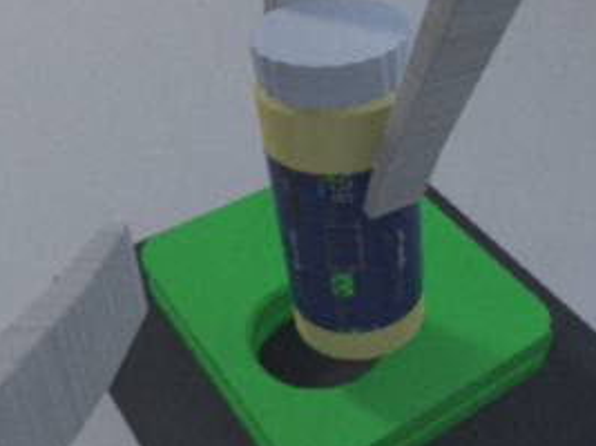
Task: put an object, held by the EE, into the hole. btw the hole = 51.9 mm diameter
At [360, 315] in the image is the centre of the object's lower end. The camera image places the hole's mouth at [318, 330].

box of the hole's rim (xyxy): [250, 280, 385, 386]
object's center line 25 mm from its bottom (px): [355, 264]
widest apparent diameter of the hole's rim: 135 px
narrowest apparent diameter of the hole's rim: 105 px
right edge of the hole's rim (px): [385, 328]
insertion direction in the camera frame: [-0.05, 0.67, 0.74]
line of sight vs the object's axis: 45.3 degrees
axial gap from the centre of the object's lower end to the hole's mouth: 14.6 mm
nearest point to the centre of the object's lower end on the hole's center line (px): [317, 306]
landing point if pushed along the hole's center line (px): [360, 339]
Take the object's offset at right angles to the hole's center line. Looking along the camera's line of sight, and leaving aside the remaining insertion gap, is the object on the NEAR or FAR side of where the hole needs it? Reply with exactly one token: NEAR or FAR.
NEAR
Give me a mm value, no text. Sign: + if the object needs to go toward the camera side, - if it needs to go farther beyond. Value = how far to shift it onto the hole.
-5.1
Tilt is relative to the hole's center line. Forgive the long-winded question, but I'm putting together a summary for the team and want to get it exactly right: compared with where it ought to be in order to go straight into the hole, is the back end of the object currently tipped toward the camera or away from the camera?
Away
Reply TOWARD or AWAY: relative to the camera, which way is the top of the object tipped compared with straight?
AWAY
